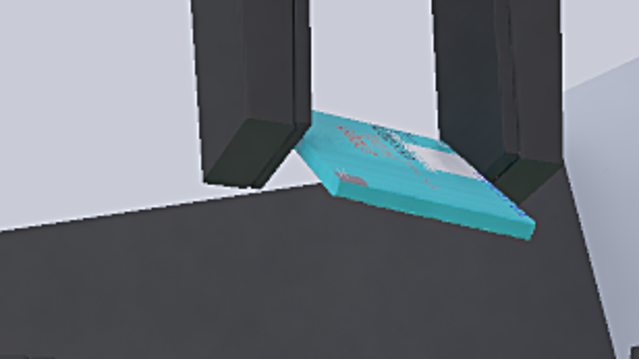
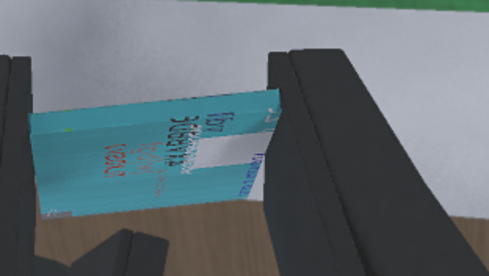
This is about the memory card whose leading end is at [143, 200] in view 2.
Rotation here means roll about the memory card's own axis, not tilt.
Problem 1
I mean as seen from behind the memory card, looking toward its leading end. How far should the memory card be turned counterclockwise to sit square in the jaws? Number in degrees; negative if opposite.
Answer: -4.8
